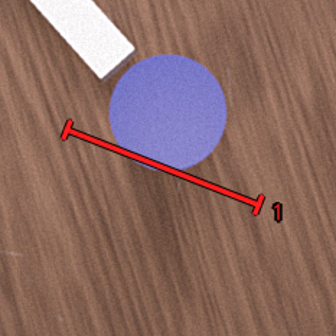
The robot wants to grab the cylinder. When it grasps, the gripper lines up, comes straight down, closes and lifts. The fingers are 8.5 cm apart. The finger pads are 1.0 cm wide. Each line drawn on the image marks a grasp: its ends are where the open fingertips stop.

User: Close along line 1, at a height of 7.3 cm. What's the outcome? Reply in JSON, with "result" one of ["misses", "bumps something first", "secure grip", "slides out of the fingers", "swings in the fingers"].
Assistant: {"result": "slides out of the fingers"}
